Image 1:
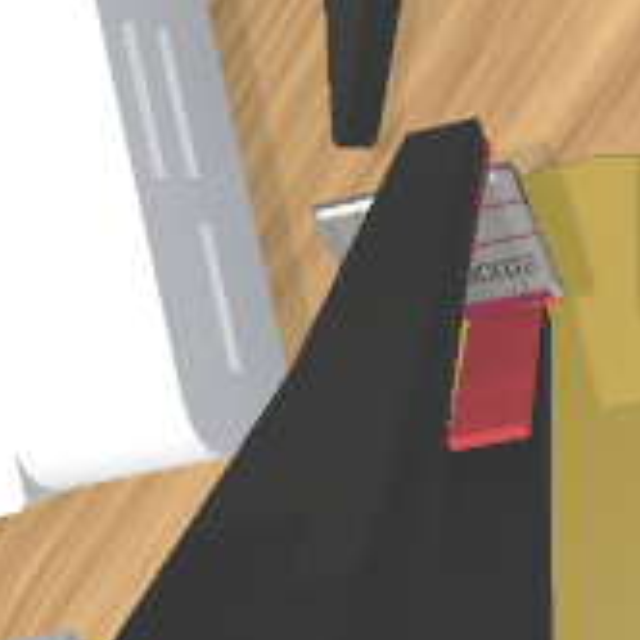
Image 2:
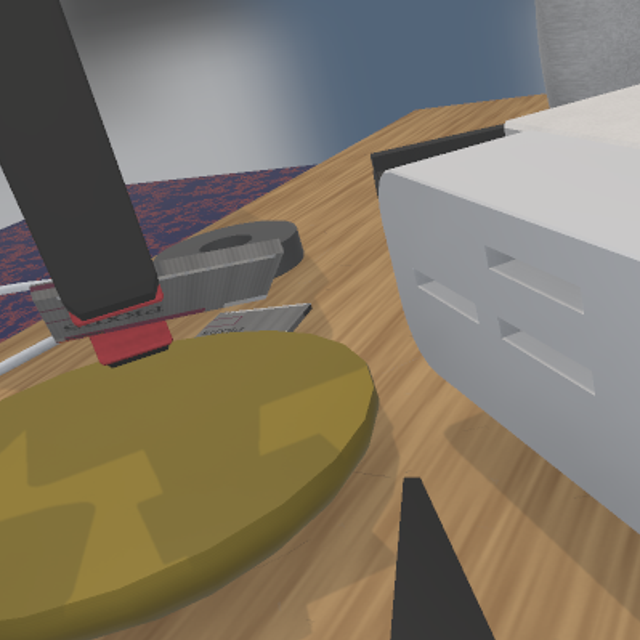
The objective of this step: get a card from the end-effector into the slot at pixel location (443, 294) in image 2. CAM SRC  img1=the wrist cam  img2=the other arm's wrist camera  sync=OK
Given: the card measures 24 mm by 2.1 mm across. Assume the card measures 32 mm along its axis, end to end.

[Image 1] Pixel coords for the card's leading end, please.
(342, 273)
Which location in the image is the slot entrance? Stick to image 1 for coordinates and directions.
(219, 298)
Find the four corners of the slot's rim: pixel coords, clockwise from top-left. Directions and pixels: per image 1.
(198, 223), (208, 222), (240, 372), (231, 375)
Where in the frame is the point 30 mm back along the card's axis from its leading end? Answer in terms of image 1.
(526, 234)
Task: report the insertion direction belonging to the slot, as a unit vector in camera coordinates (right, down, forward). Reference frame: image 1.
[-0.97, 0.21, 0.15]
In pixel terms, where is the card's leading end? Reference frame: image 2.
(272, 270)
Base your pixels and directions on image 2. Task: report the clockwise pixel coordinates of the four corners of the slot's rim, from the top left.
(413, 268), (474, 303), (479, 324), (417, 286)
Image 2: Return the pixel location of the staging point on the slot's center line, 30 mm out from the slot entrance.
(274, 353)
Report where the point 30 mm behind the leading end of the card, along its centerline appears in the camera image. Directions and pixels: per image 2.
(59, 314)
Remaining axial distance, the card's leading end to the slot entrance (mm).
26.4 mm
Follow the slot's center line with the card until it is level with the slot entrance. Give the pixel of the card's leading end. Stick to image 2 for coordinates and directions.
(428, 222)
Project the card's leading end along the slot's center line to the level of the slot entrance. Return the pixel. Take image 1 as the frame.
(183, 307)
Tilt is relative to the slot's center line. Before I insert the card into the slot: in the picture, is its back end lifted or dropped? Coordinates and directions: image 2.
Lifted
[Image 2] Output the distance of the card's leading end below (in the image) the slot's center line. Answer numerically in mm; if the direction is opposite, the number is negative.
-12.1
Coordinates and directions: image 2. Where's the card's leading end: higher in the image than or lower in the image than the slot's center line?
Higher
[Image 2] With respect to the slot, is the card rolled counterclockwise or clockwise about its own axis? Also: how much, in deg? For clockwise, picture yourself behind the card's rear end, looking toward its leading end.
Counterclockwise, 30.8°
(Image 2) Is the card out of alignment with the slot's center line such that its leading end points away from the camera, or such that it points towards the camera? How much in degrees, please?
Away, 1.6°
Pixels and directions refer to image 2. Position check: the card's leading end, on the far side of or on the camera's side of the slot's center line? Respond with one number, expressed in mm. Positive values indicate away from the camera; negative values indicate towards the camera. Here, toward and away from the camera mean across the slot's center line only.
-4.0
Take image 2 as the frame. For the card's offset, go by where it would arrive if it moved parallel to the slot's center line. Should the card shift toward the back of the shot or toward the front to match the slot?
Toward the back
